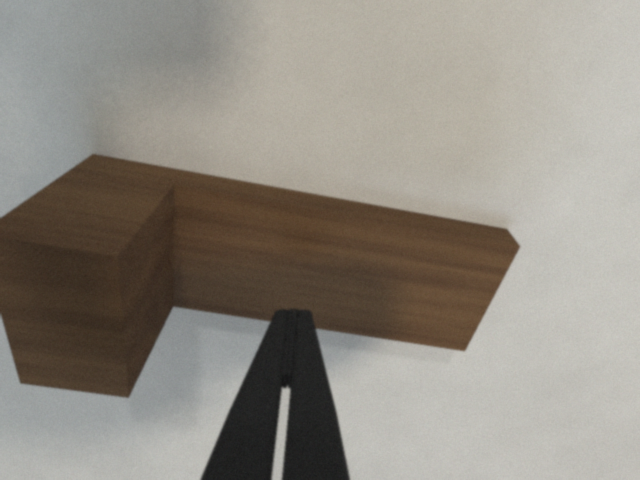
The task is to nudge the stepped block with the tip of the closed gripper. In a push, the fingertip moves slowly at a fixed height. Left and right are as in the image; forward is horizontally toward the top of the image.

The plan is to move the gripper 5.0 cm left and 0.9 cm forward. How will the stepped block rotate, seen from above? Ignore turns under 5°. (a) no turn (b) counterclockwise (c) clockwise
a

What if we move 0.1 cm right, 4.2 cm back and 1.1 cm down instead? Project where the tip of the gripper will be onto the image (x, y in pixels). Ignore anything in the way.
[301, 379]

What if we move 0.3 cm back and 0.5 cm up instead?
[292, 333]

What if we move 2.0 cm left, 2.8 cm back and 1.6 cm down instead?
[245, 344]

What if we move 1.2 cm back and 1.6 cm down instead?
[297, 310]

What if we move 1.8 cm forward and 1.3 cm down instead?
[294, 240]

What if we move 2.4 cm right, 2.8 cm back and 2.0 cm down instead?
[363, 337]
